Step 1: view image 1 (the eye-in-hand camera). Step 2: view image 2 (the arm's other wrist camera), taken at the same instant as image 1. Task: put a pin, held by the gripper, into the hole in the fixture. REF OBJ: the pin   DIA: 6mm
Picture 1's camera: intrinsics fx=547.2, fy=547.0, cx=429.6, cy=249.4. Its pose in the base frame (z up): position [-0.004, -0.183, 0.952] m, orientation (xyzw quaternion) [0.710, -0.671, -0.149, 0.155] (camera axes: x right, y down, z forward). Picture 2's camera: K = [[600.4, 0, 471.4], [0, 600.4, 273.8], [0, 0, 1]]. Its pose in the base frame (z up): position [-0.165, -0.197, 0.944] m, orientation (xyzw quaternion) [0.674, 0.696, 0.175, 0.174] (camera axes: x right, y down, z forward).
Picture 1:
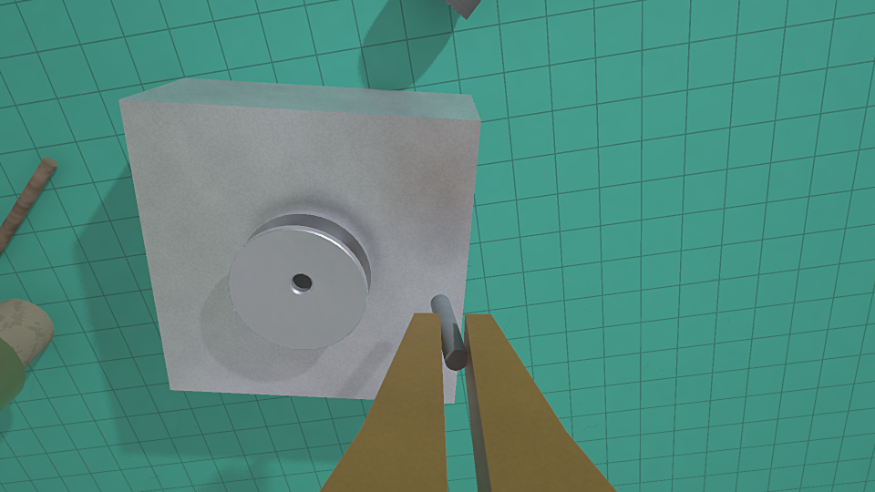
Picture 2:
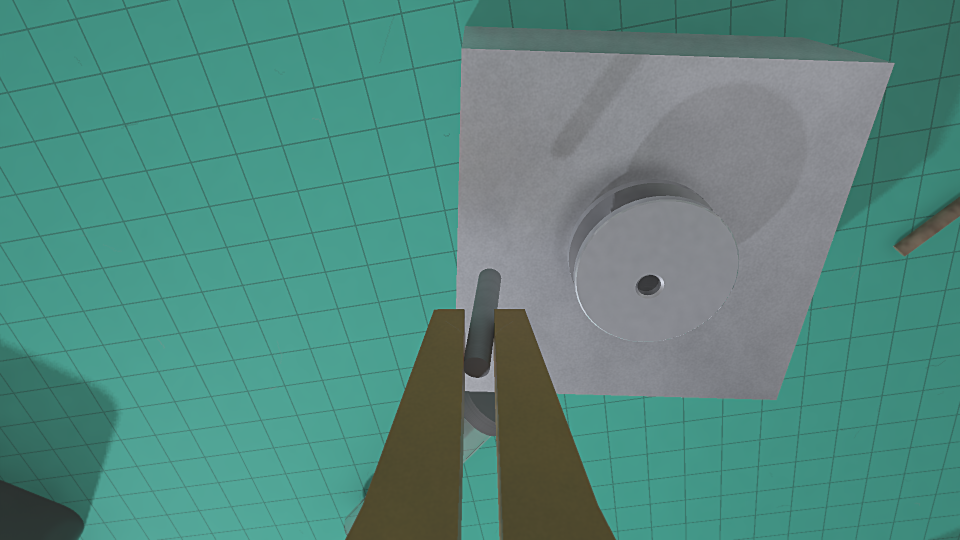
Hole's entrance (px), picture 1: [301, 284]
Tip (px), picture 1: [440, 303]
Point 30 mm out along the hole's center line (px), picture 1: [276, 338]
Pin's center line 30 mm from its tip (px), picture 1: [454, 351]
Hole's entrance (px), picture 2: [649, 286]
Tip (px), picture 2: [489, 277]
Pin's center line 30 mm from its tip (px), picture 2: [478, 354]
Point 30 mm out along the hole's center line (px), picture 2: [683, 352]
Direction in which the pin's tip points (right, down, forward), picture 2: [0.11, -0.56, 0.82]
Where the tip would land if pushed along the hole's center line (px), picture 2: [489, 272]
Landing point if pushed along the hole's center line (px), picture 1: [440, 298]
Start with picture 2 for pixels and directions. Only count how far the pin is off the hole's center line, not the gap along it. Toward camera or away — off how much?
17.2 mm toward the camera.
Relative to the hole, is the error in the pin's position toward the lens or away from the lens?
Toward the lens
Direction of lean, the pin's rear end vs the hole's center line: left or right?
Left
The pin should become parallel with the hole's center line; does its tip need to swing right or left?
Left
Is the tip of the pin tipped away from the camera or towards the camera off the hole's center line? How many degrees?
Towards, 4 deg
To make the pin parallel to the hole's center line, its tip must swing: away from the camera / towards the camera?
Away
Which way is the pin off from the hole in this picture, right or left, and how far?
Left, 39.9 mm
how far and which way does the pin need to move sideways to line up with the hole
39.9 mm right
